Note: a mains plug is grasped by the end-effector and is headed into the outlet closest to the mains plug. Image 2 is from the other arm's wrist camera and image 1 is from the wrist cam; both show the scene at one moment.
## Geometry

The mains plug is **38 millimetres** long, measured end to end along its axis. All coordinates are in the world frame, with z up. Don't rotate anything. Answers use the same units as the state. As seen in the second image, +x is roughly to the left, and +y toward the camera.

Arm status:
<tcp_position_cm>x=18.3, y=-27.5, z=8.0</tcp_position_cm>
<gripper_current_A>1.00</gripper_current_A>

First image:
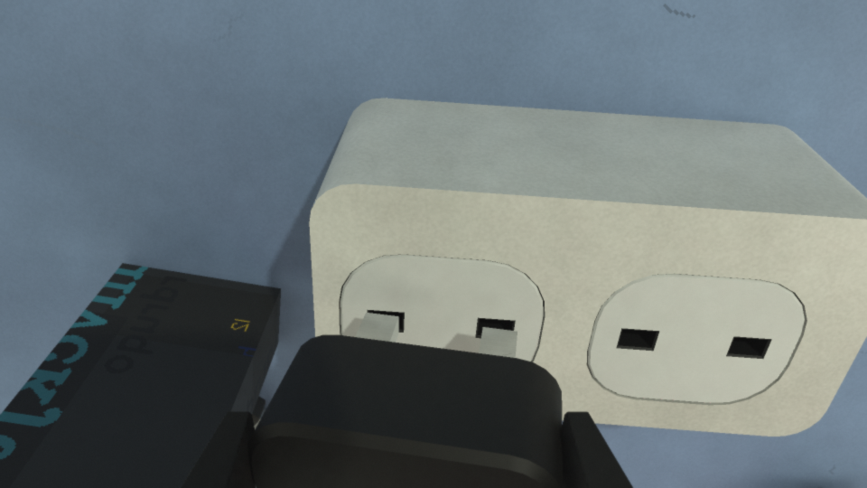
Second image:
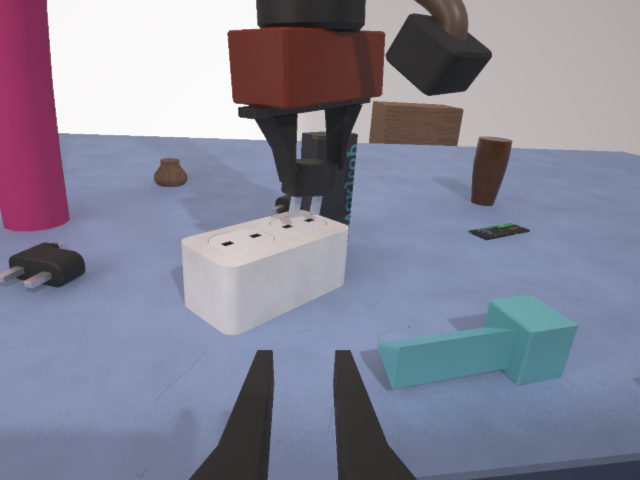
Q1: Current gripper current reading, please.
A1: 1.00 A
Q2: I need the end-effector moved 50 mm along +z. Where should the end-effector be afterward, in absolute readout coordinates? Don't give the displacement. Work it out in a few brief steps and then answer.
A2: Now at x=18.3, y=-27.5, z=8.0
Move by x=0.0, y=0.0, z=5.0
x: 18.3 + 0.0 = 18.3
y: -27.5 + 0.0 = -27.5
z: 8.0 + 5.0 = 13.0
Final answer: x=18.3, y=-27.5, z=13.0
